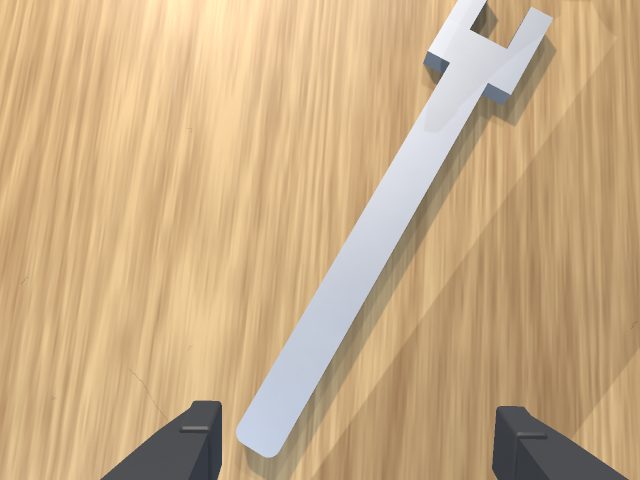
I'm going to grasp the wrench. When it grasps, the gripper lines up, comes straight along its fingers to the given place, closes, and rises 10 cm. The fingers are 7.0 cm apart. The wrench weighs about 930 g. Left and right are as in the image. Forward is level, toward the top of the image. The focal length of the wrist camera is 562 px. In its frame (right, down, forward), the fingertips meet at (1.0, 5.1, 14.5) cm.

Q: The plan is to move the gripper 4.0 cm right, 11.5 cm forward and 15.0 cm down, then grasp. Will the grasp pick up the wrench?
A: No.

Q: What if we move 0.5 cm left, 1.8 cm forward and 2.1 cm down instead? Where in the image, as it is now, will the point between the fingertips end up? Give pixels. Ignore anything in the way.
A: (334, 362)

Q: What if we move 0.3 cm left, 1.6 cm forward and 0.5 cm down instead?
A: (343, 371)

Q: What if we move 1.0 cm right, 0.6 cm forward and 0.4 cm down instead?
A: (395, 410)

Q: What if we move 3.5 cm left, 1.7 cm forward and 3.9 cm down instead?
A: (242, 364)

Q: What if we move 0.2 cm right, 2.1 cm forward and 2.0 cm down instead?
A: (358, 352)

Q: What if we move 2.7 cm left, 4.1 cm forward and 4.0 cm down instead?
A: (267, 293)

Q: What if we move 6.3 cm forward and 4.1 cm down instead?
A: (346, 229)
